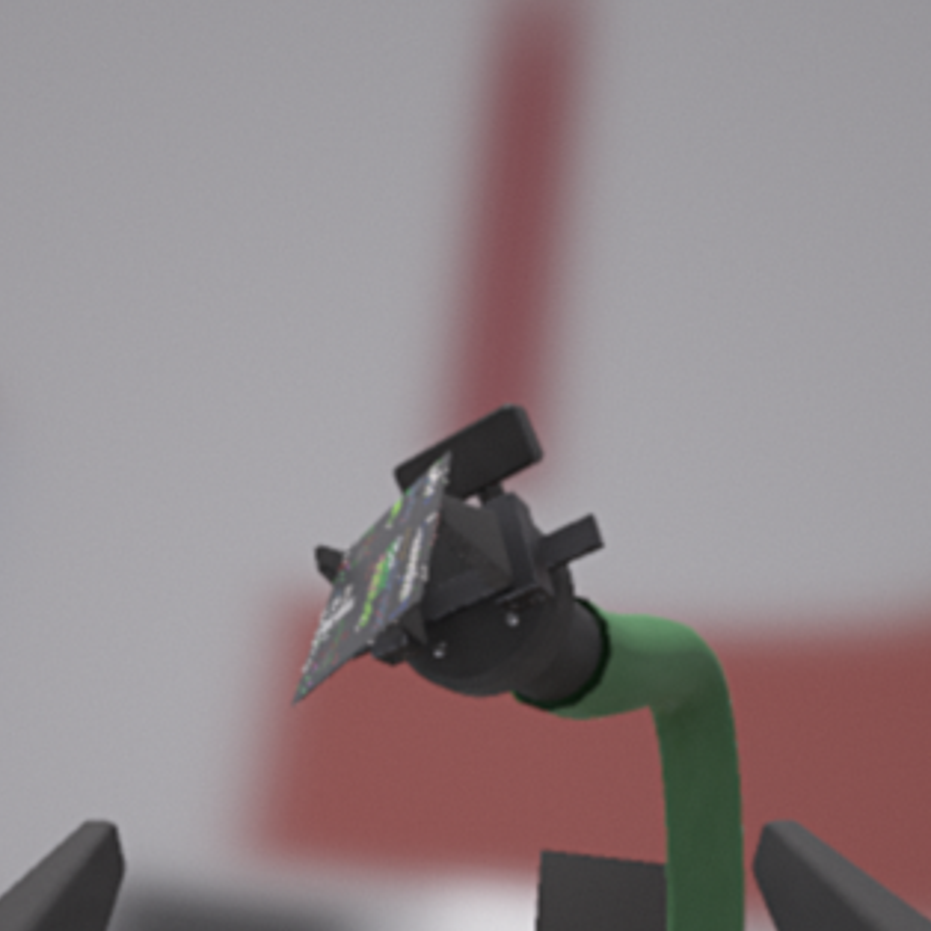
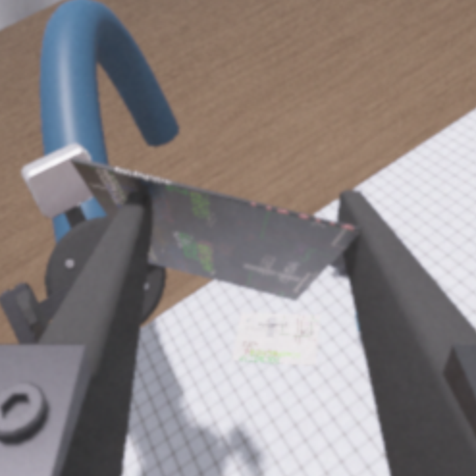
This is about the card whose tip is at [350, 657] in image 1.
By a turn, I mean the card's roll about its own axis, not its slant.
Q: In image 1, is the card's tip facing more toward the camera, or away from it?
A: toward
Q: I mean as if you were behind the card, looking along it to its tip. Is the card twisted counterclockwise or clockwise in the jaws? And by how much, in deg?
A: clockwise, 14°
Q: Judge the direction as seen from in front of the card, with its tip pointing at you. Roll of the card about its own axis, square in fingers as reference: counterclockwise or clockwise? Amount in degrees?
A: counterclockwise, 14°
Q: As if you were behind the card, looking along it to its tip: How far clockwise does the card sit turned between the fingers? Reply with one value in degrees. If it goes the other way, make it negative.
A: 14
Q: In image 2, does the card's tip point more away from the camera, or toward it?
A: away
